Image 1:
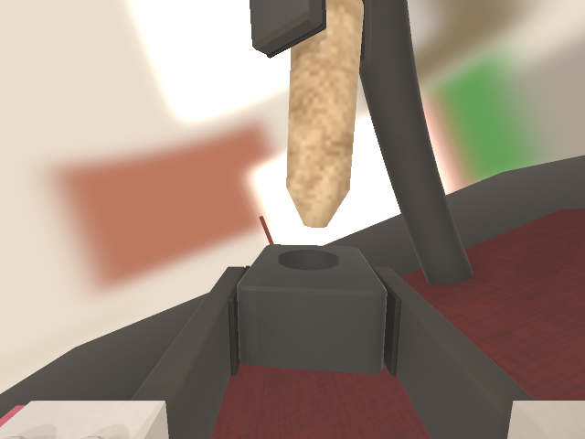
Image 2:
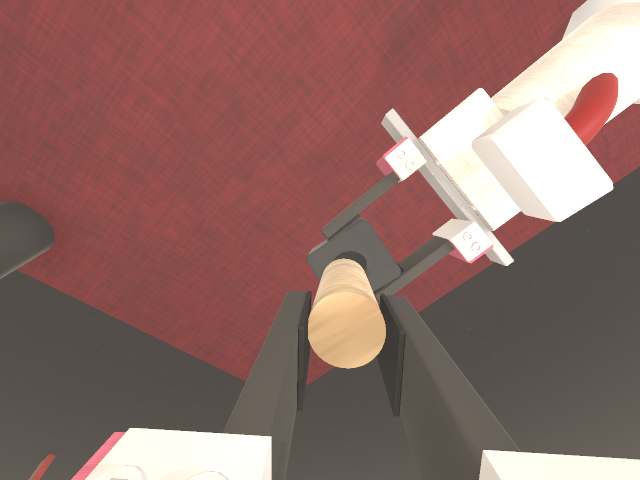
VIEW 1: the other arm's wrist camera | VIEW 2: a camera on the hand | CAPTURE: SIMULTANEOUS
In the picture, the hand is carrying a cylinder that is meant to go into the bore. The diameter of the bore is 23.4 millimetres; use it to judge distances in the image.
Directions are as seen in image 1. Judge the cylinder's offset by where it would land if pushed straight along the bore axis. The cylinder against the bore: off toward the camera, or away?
away
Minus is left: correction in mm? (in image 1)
-2.5 mm
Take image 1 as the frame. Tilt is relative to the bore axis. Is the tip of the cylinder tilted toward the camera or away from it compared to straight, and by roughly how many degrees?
Away from the camera, 2°
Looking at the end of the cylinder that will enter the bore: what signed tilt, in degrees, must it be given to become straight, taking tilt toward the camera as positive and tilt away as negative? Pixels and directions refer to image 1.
2°
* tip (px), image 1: (315, 225)
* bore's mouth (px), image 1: (308, 258)
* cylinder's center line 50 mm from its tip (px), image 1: (323, 81)
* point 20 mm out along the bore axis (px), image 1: (308, 204)
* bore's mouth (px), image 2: (350, 269)
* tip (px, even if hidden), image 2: (343, 274)
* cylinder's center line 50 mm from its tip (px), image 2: (345, 305)
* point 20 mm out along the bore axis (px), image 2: (351, 279)
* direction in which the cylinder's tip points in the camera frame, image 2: [0.09, -0.07, 0.99]
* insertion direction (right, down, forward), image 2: [0.09, -0.12, 0.99]
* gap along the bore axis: 12.0 mm
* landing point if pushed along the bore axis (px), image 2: (343, 269)
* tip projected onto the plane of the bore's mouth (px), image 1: (314, 256)
